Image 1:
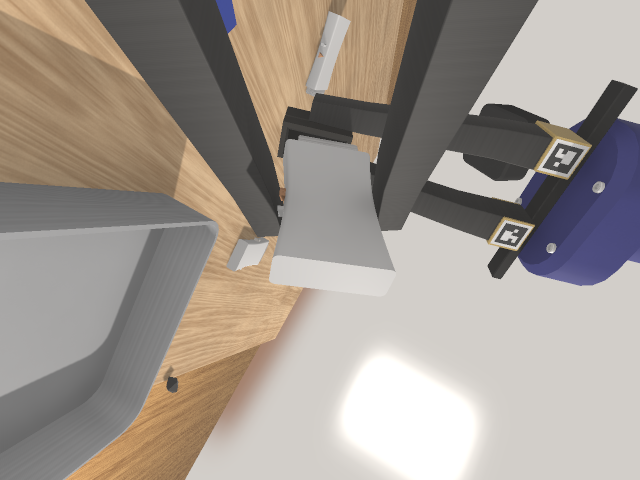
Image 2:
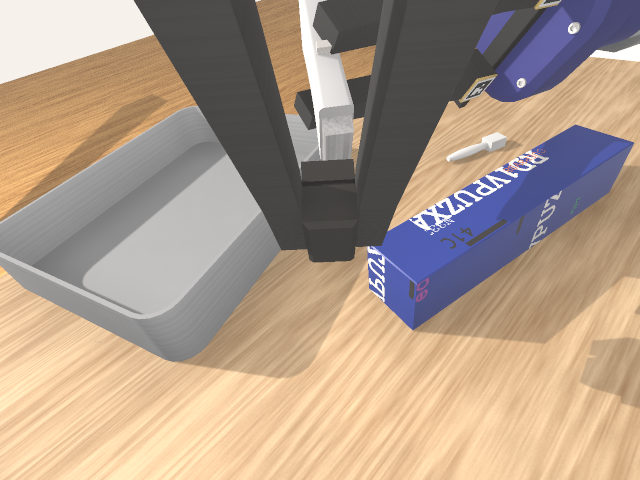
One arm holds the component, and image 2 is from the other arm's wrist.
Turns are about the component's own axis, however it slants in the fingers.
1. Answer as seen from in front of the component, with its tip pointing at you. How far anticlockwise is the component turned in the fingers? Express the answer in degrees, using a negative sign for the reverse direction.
14.7
